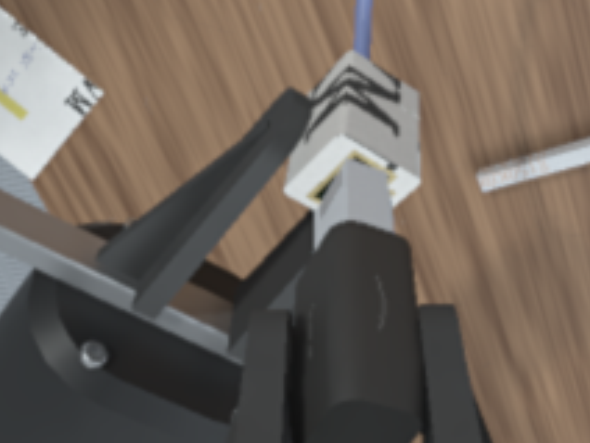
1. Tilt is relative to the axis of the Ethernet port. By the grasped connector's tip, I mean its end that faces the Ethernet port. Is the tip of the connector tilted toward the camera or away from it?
away

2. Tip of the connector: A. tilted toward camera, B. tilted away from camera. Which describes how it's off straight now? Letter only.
B

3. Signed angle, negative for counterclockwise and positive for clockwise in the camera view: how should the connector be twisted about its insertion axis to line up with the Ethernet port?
12°

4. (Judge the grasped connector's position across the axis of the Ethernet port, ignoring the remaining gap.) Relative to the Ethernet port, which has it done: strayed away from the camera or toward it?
toward

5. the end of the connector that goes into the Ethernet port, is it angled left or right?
left

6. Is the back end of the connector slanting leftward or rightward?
It slants rightward.
